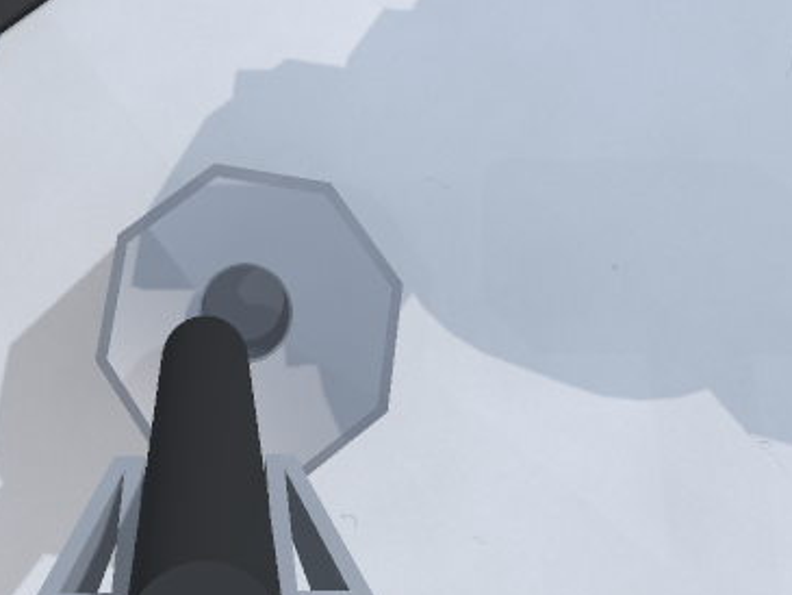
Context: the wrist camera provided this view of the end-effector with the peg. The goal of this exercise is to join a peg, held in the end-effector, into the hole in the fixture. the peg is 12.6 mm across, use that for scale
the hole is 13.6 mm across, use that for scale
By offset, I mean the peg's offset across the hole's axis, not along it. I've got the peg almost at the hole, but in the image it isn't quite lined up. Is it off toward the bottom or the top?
bottom
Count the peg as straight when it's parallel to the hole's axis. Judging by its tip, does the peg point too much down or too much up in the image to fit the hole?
up
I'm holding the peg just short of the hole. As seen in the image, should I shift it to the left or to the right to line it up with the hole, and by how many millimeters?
To the right, 5.9 mm
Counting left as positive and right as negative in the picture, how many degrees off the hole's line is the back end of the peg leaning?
-1.5°
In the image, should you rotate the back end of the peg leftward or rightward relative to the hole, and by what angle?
Leftward, 1.5°
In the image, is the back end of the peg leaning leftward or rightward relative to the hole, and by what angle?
Rightward, 1.5°
